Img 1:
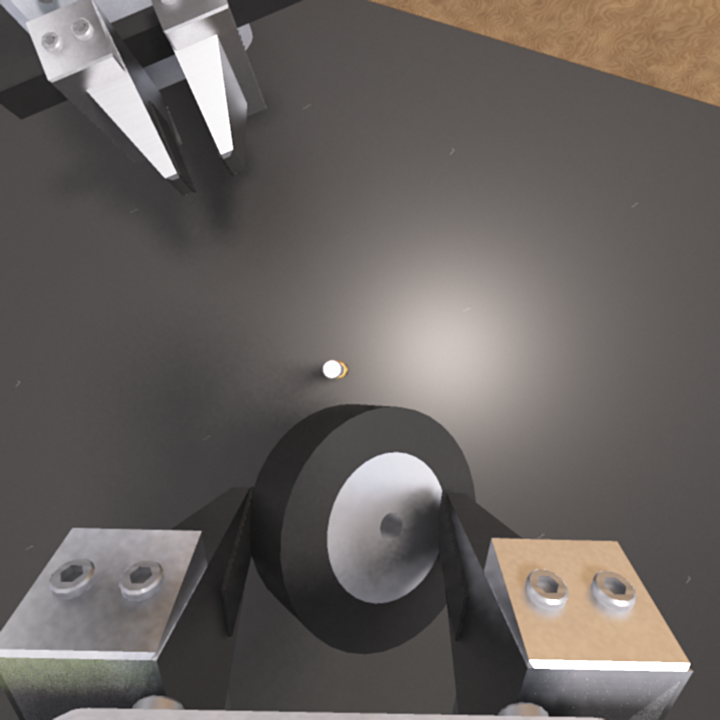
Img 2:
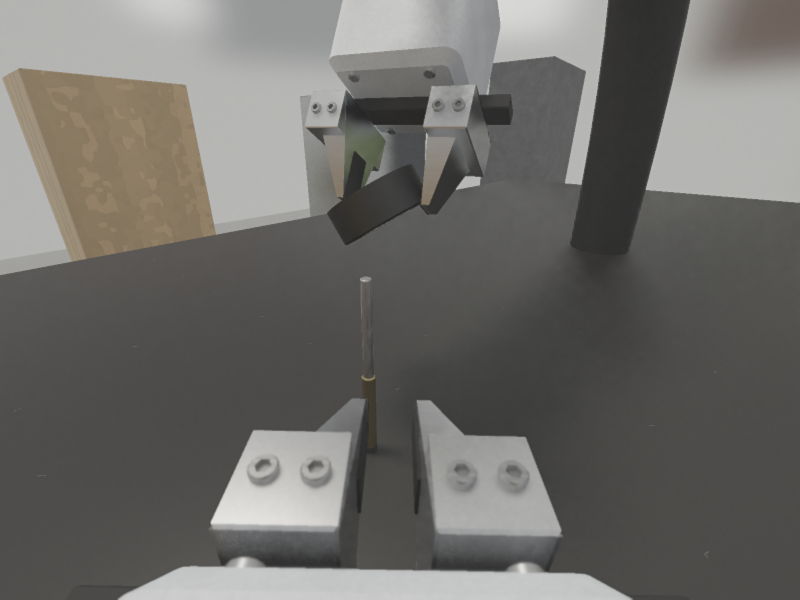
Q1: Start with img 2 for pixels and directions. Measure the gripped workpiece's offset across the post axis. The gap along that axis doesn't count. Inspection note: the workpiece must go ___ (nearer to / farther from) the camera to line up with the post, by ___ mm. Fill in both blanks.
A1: Nearer to, 28.6 mm
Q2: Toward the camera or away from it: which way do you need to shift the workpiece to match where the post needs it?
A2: Toward
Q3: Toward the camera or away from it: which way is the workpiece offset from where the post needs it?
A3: Away
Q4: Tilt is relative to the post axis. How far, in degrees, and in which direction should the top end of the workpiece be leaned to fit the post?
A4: 29° to the right
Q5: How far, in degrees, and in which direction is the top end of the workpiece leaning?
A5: 29° to the left
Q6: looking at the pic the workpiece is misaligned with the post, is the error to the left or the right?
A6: to the right
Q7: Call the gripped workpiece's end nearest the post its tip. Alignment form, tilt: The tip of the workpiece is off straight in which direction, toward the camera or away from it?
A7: The tip is off straight by 14° toward the camera.
